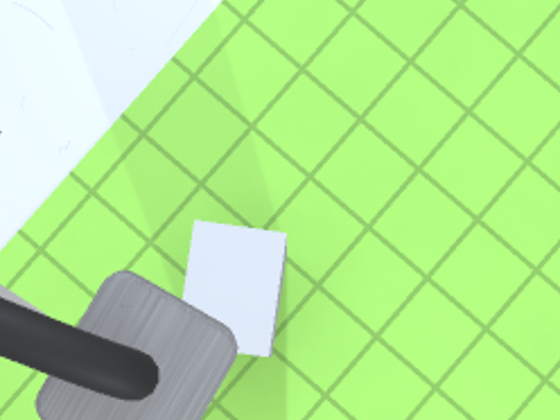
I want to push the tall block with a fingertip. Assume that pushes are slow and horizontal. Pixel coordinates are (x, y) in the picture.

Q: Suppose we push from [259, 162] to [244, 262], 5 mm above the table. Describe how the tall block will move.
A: It slides along with almost no turn.
